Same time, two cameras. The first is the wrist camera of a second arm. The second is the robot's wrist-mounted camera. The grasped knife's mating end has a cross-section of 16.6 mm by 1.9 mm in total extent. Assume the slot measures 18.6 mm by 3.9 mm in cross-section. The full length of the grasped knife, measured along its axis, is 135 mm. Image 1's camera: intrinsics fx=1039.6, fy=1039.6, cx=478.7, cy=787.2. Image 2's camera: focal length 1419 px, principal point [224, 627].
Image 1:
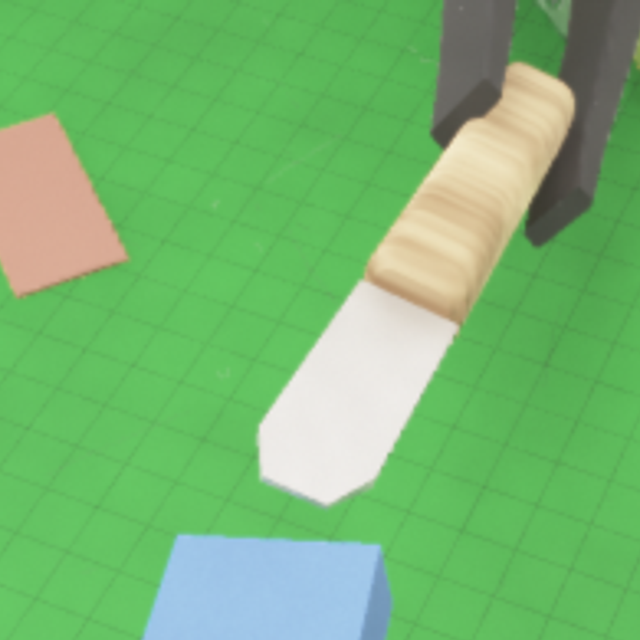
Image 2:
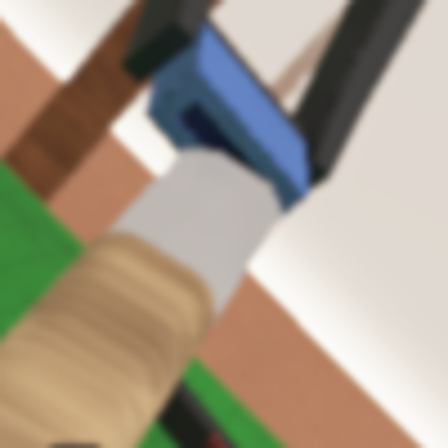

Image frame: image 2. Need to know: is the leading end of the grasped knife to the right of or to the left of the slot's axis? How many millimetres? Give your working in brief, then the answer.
Tip at [242, 171], slot at [227, 157]
Gap along the axis ≈ 10.3 mm
Pushed straight in, it lands at [243, 151]
Its miss has a component of 15.5 px to the right
Scale that way ≈ 6.56 px/mm
Offset = 15.5 / 6.56 = 2.4 mm
Answer: right, 2.4 mm

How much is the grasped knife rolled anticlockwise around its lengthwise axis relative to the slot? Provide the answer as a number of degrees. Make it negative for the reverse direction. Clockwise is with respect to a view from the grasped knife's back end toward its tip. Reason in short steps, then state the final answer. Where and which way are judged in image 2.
Across its tip, its midline runs from [216, 154] to [268, 187]
Matched to the slot, that would run from [222, 146] to [261, 195]
So it's rolled about 20° anticlockwise
Answer: +20

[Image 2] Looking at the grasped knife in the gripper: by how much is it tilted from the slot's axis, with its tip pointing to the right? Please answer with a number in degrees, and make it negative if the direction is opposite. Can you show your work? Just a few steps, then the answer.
Tip at [242, 171]
50 mm back along its center line: [145, 297]
If it were straight, that would be at [237, 297]
The difference has a component of 92.6 px to the left
At about 8.51 px/mm, that's 92.6 / 8.51 = 10.9 mm
Its back end leans asin(10.9 / 50) = 13° that way, so its tip points to the right
Answer: +13

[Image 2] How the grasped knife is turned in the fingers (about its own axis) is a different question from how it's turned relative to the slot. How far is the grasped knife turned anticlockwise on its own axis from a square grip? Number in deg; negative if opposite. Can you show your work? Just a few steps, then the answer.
Across its tip, its midline runs from [216, 154] to [268, 187]
Square in the fingers, that would run from [212, 169] to [272, 173]
So it's rolled about 29° clockwise
Answer: -29

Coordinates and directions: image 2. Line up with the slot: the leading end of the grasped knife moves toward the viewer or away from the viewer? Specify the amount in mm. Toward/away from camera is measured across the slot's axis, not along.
away, 1.1 mm

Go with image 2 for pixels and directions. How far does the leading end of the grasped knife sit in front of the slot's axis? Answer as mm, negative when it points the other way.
+1.1

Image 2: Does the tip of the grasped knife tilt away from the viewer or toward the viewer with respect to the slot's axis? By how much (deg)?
toward, 1 deg
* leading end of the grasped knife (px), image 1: [294, 492]
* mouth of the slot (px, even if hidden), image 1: [288, 567]
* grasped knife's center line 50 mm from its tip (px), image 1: [410, 305]
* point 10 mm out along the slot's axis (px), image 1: [304, 508]
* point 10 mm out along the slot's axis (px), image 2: [225, 176]
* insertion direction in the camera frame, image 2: [0.02, -0.56, 0.83]
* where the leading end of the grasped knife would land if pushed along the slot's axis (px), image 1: [277, 554]
